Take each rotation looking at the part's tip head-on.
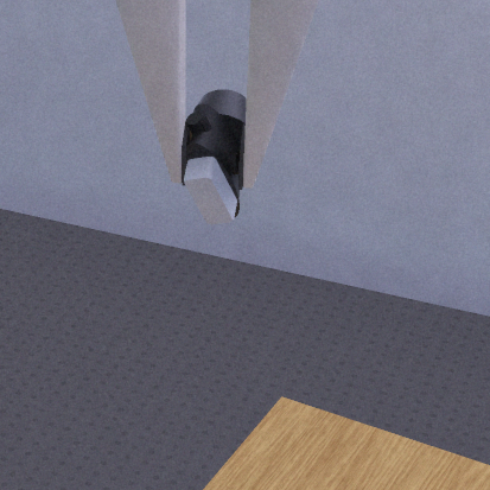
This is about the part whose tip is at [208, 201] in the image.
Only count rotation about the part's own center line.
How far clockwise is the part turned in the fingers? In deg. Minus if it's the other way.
-21
